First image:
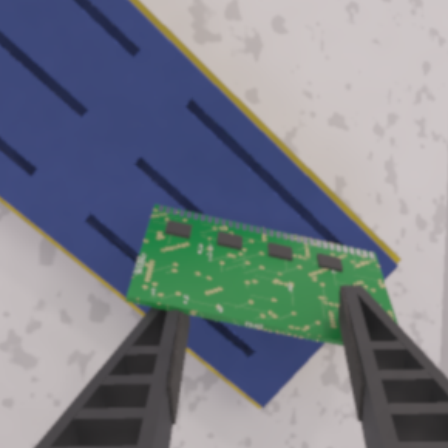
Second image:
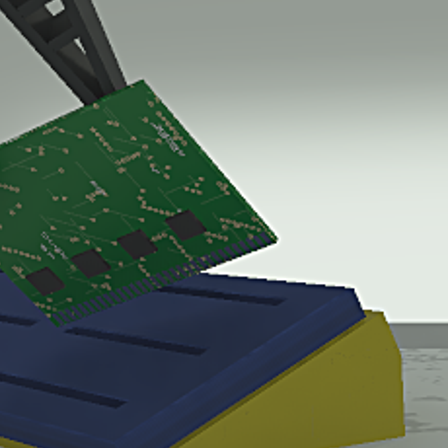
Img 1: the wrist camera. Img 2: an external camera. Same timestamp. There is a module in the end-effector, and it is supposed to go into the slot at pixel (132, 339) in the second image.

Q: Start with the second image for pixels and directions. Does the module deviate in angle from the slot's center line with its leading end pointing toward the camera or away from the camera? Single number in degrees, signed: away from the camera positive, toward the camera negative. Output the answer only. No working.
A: 11
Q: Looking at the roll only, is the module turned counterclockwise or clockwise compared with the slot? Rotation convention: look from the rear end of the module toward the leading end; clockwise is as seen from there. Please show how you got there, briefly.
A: Across its leading end, its midline runs from (62, 323) to (273, 242)
Matched to the slot, that would run from (97, 271) to (239, 300)
So it's rolled about 31° counterclockwise
Answer: Counterclockwise
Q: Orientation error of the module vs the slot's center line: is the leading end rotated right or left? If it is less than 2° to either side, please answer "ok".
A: Right
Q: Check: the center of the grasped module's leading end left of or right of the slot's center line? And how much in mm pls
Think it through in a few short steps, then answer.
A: Leading end at (164, 284), slot at (132, 339)
Gap along the axis ≈ 9.0 mm
Pushed straight in, it lands at (180, 319)
Its miss has a component of 52.2 px right
Scale that way ≈ 4.43 px/mm
Offset = 52.2 / 4.43 = 11.8 mm
Answer: Right, 11.8 mm
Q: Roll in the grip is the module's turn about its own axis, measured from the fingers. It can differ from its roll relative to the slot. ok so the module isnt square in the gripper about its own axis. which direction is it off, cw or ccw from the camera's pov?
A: cw
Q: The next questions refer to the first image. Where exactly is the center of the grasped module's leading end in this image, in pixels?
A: (266, 231)
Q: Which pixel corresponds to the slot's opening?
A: (222, 236)
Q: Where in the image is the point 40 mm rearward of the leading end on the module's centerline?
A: (269, 308)
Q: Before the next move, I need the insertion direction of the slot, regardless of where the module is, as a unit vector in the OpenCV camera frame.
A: [-0.16, -0.27, 0.95]
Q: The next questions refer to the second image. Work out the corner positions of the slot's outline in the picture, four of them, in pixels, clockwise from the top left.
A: (63, 331), (73, 325), (209, 348), (199, 354)
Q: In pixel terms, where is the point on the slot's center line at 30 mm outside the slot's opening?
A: (76, 222)
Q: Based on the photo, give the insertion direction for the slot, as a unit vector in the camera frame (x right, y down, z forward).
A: [0.36, 0.87, 0.33]
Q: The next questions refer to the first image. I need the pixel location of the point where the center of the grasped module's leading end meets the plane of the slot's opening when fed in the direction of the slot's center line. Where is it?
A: (260, 225)
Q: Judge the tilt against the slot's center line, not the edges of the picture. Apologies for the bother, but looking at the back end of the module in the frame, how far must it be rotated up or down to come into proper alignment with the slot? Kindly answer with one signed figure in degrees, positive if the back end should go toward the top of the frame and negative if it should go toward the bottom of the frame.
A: +16°
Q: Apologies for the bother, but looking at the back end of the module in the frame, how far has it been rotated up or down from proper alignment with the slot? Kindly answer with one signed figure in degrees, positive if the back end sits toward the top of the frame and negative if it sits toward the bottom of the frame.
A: -16°
